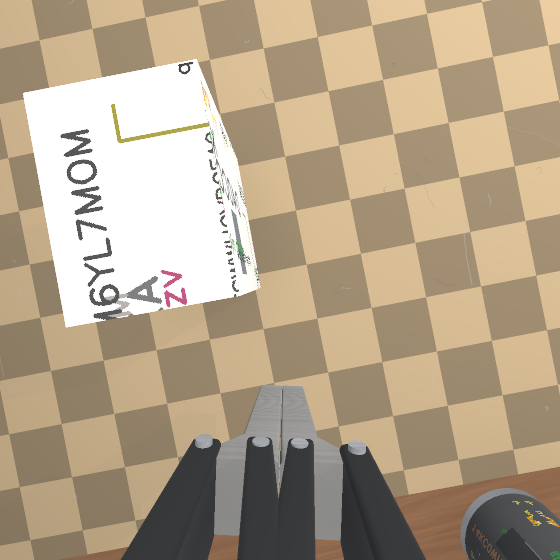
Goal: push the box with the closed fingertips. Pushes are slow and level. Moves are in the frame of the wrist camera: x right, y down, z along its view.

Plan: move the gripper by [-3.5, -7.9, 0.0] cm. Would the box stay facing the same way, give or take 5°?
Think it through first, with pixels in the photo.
The push goes from [281, 408] to [201, 224].
In the photo, it goes mostly up.
The center of mass is at [176, 219]. Projected to the push's height, it's at [172, 216].
The push's line passes right of the center of mass.
Pushing up, right of the center of mass, turns it counterclockwise.
Answer: No

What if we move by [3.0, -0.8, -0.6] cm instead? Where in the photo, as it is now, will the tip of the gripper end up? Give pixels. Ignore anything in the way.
[353, 393]

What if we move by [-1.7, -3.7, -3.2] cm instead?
[230, 334]

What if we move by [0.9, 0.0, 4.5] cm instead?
[297, 377]

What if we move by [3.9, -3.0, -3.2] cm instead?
[397, 356]
